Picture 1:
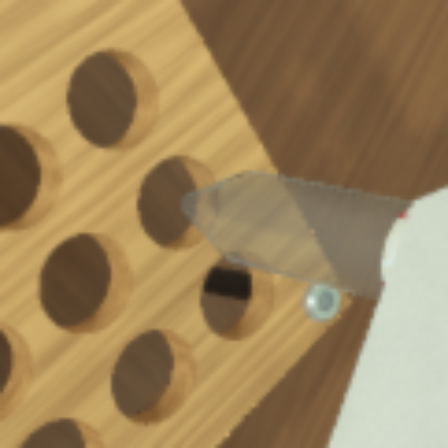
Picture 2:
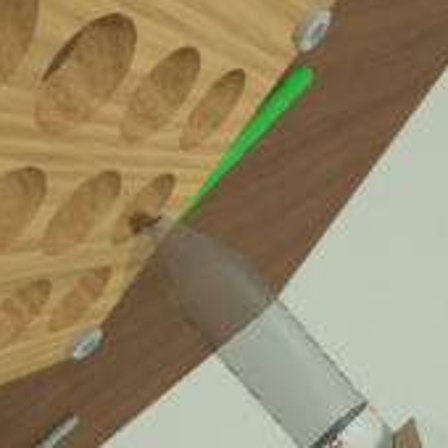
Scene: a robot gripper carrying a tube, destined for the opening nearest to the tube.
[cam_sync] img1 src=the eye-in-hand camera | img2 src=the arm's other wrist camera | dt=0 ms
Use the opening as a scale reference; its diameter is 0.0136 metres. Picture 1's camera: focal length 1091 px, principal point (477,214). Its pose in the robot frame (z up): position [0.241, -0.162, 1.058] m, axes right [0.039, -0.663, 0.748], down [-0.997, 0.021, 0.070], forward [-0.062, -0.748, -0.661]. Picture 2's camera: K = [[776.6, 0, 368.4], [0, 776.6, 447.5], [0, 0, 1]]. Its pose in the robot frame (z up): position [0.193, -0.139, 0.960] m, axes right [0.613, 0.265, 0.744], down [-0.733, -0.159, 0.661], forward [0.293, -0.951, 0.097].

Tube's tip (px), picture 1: (190,203)
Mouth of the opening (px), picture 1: (180,203)
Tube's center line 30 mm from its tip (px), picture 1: (350,240)
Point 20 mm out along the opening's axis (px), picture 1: (267,212)
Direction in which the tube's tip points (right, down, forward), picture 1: [-0.82, -0.16, 0.56]
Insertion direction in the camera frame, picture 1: [-0.75, -0.07, 0.66]
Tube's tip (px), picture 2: (155,221)
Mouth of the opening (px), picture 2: (143,210)
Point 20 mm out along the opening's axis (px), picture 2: (247,303)
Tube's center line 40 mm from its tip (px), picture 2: (334,425)
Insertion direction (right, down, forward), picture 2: [-0.74, -0.66, -0.10]
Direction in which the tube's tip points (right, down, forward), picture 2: [-0.65, -0.74, -0.18]
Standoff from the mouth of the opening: 2.3 mm
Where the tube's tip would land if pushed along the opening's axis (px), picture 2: (143,210)
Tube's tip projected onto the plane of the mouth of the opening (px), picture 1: (180,202)
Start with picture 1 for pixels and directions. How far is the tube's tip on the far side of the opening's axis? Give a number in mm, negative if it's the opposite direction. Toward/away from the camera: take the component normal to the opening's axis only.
0.1
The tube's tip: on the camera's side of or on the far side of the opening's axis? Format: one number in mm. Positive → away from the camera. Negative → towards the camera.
0.1
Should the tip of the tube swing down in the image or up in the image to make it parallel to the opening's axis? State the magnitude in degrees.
Down, 5°
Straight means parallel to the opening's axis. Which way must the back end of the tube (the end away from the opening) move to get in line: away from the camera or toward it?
Toward it
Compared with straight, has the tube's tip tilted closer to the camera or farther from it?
Closer to the camera.
